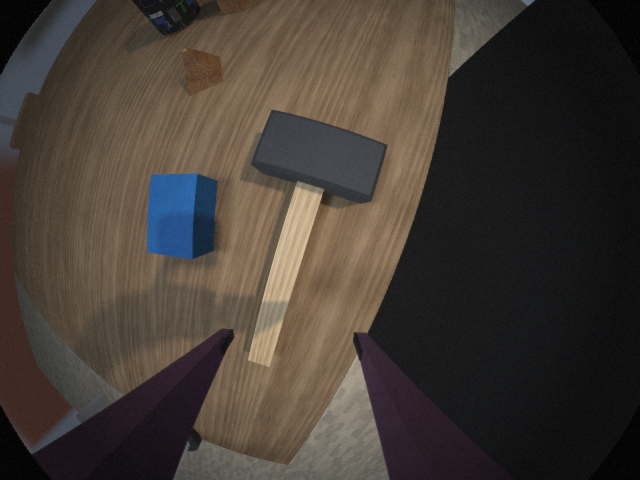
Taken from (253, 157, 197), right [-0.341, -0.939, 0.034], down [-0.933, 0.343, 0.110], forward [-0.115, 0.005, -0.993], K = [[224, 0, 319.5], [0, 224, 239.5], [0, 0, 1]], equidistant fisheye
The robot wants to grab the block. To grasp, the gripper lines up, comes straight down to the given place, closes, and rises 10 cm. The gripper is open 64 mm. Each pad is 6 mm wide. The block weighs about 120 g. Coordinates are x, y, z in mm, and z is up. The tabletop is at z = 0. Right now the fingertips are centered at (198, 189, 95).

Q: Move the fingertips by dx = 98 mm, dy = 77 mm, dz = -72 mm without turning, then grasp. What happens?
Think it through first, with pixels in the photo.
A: Open fingertips: (154, 215) and (211, 213)
Their height above the table: 23 mm
Way in: clear.
The fingers overlap it by 18 mm from their tips.
Width at the pads: 49 mm
Once gripped, the pads press on it about 5° from head-on.
Weight: about 120 g
Center of mass: (181, 214), 1 mm horizontally from the middle of where it's gripped
The pads can hold that.
Answer: It's held firmly, and lifts cleanly.

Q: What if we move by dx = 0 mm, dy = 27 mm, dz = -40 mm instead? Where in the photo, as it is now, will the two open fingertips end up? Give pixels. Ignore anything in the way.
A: (220, 315) and (306, 320)

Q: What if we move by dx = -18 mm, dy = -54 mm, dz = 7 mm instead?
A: (341, 339) and (451, 328)
